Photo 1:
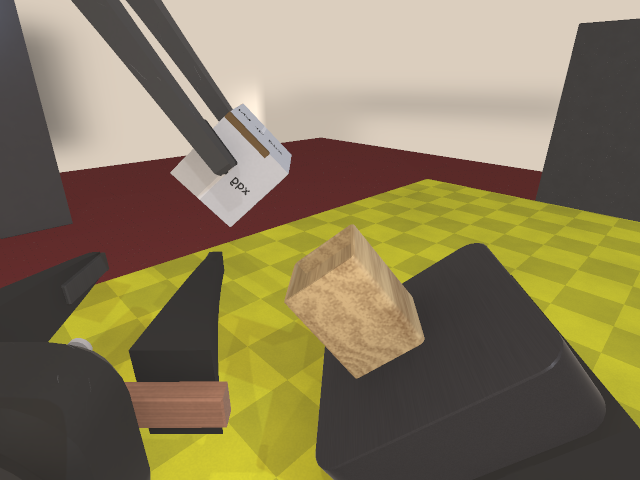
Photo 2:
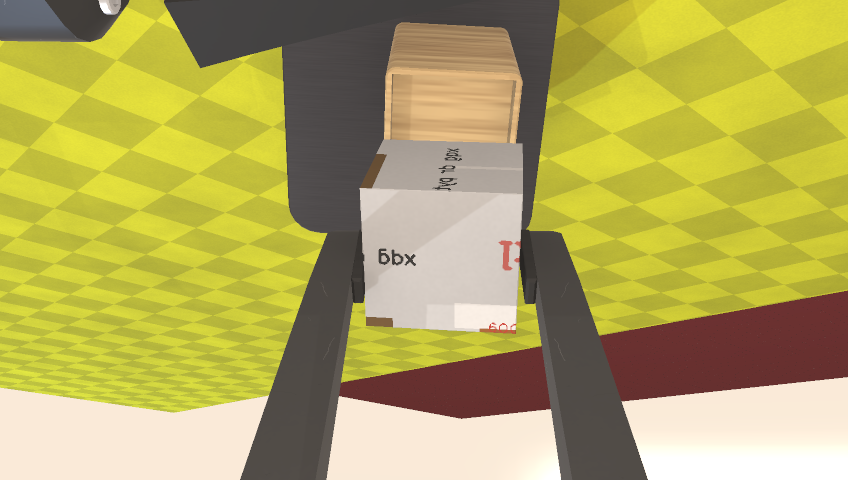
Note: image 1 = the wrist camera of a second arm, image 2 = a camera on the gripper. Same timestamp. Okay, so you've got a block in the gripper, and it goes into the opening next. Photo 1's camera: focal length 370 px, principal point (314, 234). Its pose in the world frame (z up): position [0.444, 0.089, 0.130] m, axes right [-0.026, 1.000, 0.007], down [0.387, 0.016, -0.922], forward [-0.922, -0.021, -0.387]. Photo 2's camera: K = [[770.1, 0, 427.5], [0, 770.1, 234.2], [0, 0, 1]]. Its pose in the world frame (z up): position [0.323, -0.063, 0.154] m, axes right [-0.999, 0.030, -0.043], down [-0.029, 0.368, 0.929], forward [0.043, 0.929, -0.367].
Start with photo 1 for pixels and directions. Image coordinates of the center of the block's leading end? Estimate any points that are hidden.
(263, 189)
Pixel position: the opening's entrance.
(320, 260)
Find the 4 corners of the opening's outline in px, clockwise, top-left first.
(296, 263), (350, 225), (350, 256), (286, 299)
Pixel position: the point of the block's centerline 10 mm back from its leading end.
(241, 167)
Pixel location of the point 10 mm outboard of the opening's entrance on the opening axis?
(302, 239)
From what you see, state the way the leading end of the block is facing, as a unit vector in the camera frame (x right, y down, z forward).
[0.67, 0.67, 0.32]
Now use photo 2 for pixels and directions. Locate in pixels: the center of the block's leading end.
(451, 205)
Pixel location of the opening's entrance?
(450, 135)
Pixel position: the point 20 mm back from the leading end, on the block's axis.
(442, 253)
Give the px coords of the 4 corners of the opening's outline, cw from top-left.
(392, 73), (516, 80), (504, 192), (388, 186)
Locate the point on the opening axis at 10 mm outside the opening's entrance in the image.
(450, 153)
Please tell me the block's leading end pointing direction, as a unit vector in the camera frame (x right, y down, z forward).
[0.11, -0.43, 0.89]
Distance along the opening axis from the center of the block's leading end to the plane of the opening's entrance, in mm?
32.0 mm
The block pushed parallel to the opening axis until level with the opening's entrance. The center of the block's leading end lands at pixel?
(450, 140)
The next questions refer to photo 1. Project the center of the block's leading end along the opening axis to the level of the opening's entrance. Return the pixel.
(323, 258)
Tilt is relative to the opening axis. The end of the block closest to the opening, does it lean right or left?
It leans right.
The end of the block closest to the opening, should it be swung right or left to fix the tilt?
It should be swung left.
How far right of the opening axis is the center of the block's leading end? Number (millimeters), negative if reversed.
1.1
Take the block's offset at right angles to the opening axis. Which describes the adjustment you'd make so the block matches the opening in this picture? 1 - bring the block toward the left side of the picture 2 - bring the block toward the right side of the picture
1
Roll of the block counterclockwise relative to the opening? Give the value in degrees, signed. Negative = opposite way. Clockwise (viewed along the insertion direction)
3
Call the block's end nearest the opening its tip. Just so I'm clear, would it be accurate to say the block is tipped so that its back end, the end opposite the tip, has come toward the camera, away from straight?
Yes
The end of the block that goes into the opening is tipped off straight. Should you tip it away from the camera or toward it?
toward
